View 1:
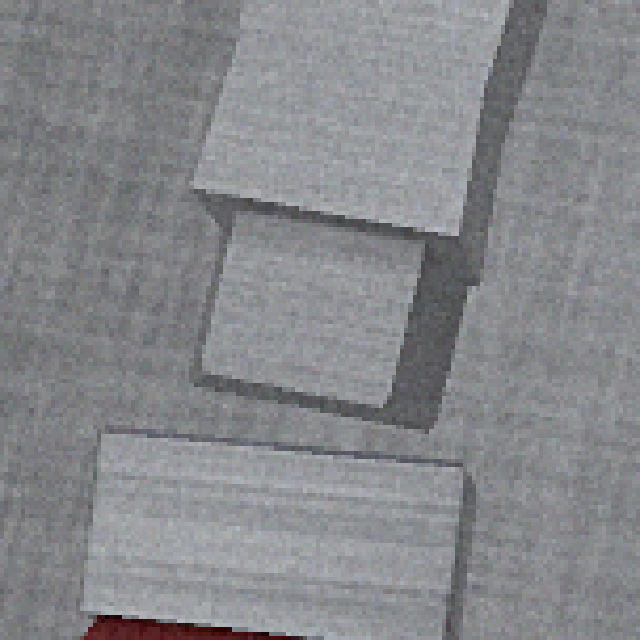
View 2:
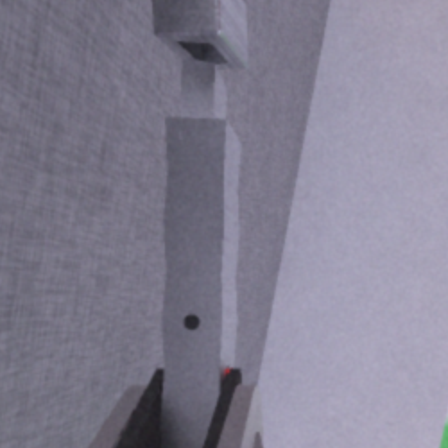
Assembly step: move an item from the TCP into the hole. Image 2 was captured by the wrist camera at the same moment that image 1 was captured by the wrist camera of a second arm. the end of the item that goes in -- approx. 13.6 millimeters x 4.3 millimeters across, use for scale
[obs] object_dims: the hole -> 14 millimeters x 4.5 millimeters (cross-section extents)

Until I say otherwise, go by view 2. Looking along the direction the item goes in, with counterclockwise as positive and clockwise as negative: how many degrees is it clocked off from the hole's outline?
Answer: -4.1°
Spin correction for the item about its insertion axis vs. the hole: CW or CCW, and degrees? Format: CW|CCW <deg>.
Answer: CCW 4.1
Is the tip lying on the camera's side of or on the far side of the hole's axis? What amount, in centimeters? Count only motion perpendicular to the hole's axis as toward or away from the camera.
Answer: 0.0 cm
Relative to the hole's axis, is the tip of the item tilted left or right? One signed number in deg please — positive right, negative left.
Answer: 4.4
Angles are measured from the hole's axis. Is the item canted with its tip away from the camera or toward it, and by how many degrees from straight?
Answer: Tip away from the camera, 5.3°
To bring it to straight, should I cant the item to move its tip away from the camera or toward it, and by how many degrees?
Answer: Tip toward the camera, 5.3°
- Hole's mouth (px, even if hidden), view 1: [293, 456]
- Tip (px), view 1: [300, 399]
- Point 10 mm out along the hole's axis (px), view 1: [317, 258]
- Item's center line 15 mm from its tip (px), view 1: [369, 108]
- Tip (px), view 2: [206, 74]
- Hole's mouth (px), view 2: [205, 54]
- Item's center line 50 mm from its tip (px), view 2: [200, 407]
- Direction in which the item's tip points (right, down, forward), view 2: [0.03, -1.00, -0.06]
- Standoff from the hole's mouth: 0.3 cm
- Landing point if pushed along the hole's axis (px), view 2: [205, 54]
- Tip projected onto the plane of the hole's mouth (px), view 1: [293, 456]
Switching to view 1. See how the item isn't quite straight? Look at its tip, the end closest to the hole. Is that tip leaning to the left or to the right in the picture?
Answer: Left
